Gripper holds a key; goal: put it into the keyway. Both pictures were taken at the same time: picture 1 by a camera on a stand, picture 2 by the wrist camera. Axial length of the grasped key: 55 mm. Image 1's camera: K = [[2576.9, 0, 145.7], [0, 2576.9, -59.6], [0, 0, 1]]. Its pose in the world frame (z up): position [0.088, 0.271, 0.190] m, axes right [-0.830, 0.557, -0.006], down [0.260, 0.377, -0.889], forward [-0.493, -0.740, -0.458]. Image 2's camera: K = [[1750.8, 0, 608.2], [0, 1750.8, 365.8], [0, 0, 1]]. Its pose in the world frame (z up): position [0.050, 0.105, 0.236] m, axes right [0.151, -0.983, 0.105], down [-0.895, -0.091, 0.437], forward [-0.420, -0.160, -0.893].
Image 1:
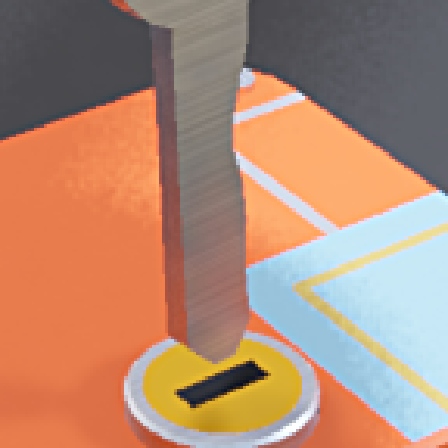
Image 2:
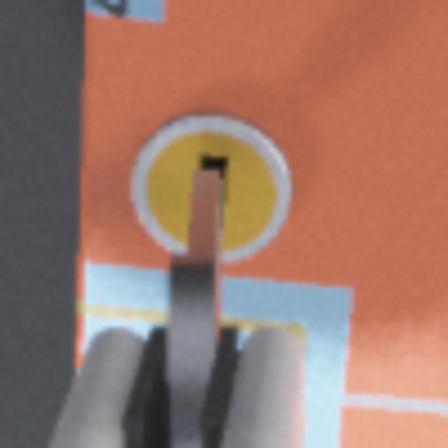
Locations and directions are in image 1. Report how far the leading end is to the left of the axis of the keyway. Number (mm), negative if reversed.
0.7

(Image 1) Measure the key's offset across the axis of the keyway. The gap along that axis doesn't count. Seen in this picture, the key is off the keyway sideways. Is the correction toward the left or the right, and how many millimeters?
Toward the right, 0.7 mm

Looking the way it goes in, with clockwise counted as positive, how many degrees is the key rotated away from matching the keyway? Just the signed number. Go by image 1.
-5.9

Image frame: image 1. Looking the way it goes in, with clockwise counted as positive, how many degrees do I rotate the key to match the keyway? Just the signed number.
+5.9

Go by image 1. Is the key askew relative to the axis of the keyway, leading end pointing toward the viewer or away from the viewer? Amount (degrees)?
Toward, 3.7 degrees

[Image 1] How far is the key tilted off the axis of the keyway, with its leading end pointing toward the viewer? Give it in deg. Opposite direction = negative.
3.7

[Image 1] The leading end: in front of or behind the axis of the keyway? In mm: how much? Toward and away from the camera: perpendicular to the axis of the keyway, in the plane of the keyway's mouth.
In front, 0.5 mm

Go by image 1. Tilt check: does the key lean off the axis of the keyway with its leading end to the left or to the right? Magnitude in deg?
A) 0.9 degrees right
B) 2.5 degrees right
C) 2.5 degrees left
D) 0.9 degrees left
B

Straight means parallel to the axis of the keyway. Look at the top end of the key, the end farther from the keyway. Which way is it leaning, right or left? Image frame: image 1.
Left
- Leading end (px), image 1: (214, 353)
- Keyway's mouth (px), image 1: (222, 384)
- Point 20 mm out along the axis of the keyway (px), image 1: (223, 195)
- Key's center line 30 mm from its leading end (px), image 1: (201, 48)
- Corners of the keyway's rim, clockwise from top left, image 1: (172, 392), (251, 359), (271, 376), (192, 409)
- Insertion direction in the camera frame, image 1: [0.01, 0.89, 0.46]
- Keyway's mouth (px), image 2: (211, 192)
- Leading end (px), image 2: (209, 197)
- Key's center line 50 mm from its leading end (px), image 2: (197, 412)
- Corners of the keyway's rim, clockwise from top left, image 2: (199, 154), (228, 157), (223, 230), (195, 227)
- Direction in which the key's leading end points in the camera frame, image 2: [-0.18, -0.44, 0.88]
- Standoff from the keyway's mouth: 3.7 mm
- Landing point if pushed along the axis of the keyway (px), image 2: (212, 185)
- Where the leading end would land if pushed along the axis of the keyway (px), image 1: (214, 387)
